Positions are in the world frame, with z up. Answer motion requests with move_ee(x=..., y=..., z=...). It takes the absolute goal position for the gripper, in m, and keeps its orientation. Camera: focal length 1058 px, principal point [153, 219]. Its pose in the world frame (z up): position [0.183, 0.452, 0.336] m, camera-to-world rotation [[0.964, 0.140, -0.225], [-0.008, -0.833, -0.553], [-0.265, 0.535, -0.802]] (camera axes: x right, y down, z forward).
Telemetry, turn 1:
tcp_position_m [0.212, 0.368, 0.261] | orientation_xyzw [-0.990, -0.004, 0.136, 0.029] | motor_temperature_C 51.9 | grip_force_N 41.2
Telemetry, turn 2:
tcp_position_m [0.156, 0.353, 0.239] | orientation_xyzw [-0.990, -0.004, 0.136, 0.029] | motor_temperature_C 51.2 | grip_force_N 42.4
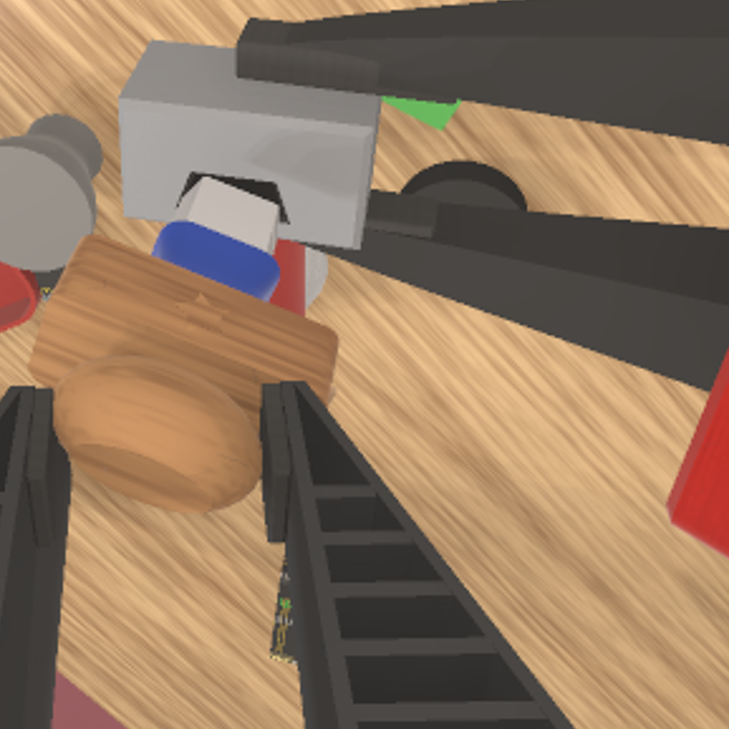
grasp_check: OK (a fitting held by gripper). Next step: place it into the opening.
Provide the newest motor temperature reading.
51.2 C
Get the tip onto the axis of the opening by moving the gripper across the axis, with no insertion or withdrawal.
move_ee(x=0.154, y=0.349, z=0.239)
